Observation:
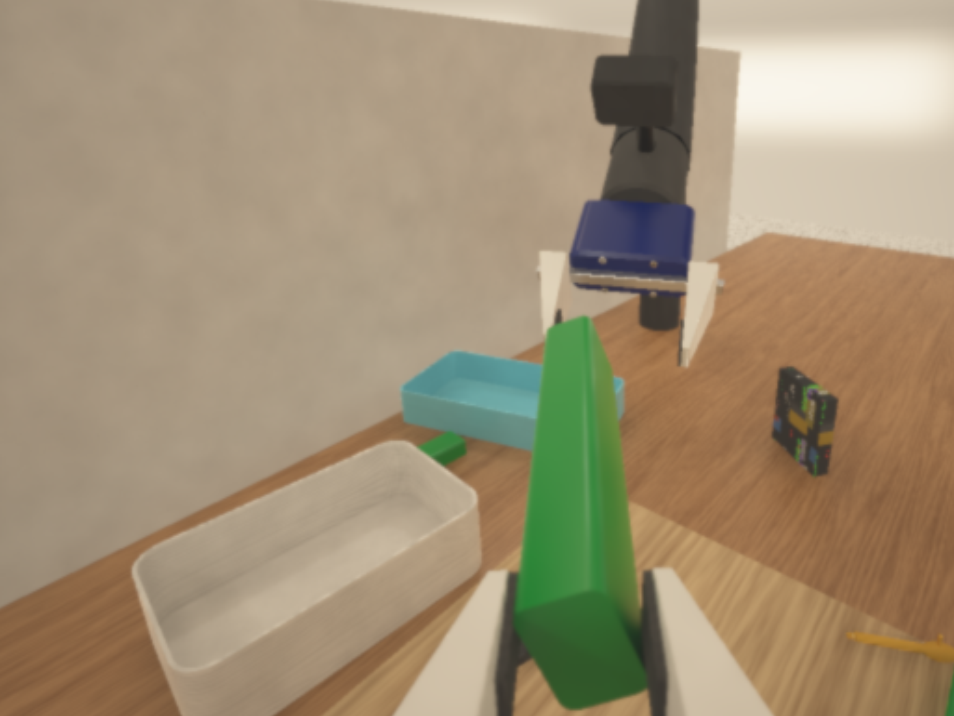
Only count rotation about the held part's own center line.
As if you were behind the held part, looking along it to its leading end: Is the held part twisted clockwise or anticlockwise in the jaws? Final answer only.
anticlockwise

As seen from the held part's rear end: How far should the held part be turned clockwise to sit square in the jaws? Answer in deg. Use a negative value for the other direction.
21

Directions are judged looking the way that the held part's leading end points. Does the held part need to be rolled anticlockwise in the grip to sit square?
no

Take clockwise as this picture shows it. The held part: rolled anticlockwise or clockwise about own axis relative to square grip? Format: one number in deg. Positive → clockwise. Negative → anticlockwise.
-21
